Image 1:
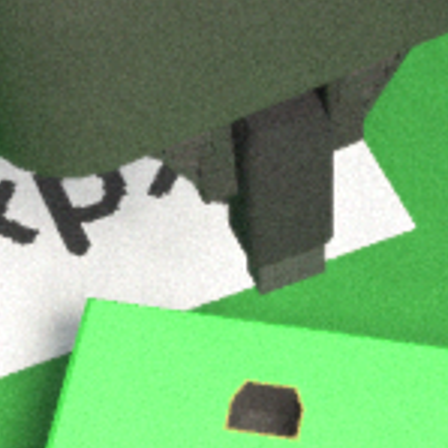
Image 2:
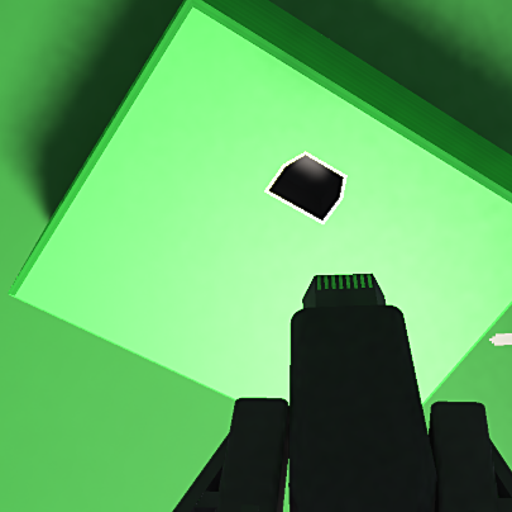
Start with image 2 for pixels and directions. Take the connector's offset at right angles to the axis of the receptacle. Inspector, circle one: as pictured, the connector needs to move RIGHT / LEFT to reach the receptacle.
Left

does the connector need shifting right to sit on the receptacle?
no

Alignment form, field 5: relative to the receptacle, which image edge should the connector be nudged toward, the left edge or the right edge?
Left edge

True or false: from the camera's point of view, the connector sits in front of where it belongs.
True

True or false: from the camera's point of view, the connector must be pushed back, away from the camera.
True

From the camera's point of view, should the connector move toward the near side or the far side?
Toward the far side.

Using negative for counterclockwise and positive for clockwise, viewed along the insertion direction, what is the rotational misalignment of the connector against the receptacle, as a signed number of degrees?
-34°

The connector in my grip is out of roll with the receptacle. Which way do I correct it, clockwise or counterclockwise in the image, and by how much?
Clockwise, by 34°.

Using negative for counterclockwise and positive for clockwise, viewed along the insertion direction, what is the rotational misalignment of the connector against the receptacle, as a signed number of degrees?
-34°
